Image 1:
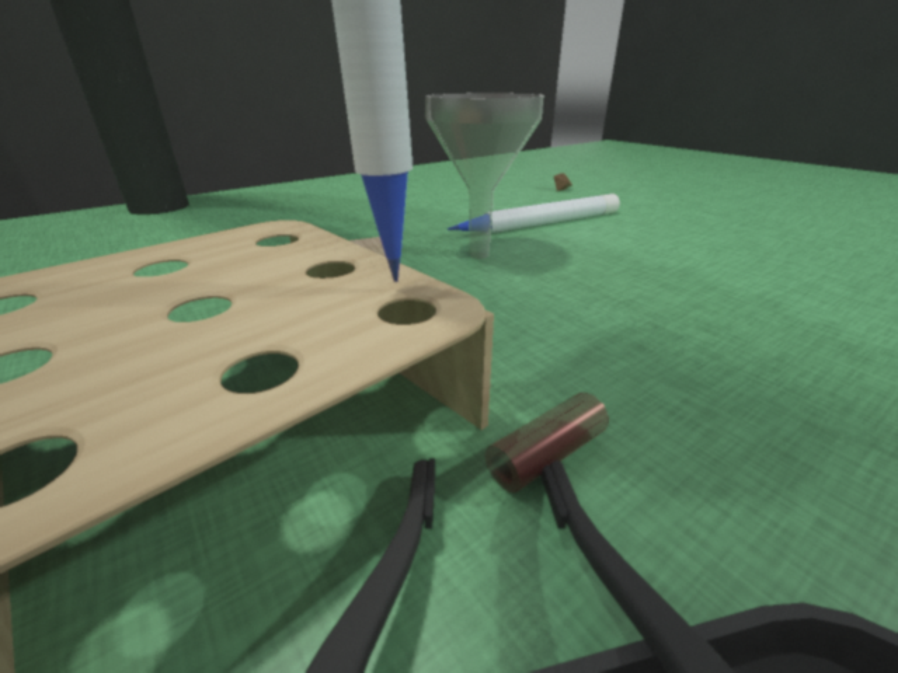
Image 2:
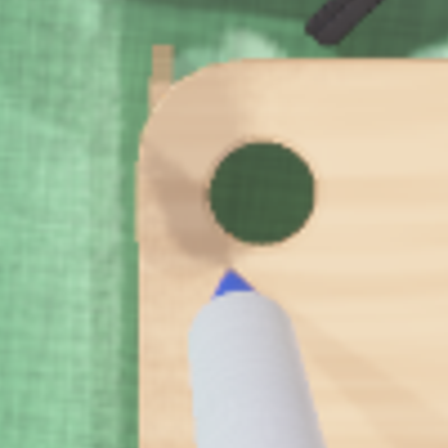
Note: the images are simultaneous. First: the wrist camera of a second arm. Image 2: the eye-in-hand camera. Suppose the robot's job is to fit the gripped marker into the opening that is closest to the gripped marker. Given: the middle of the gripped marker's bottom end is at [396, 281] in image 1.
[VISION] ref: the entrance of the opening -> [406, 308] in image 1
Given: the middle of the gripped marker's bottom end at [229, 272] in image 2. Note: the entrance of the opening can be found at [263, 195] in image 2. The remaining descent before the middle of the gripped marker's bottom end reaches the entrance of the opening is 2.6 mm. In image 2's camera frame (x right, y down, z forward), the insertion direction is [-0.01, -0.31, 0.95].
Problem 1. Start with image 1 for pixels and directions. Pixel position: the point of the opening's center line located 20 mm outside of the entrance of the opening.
[401, 233]
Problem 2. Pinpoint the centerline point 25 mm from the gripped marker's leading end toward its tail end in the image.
[386, 189]
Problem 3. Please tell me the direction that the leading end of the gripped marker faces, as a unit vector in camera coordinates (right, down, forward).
[0.04, 0.86, 0.51]
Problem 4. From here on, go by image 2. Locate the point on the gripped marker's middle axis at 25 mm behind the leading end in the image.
[239, 329]
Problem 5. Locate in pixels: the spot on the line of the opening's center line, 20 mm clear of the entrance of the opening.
[271, 230]
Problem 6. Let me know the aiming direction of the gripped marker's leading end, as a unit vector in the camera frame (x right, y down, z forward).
[-0.02, -0.33, 0.94]
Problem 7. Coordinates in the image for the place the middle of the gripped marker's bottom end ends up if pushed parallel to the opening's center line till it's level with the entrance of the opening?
[229, 267]
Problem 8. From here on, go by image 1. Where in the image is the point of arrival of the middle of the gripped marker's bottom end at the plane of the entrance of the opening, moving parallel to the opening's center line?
[396, 290]
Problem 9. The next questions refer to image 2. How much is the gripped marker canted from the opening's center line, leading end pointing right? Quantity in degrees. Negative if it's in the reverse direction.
-1
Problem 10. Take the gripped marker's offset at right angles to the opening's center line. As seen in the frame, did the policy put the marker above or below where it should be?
Below
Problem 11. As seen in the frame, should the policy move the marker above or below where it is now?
Above
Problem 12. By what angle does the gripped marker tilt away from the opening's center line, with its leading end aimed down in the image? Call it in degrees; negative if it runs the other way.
-1
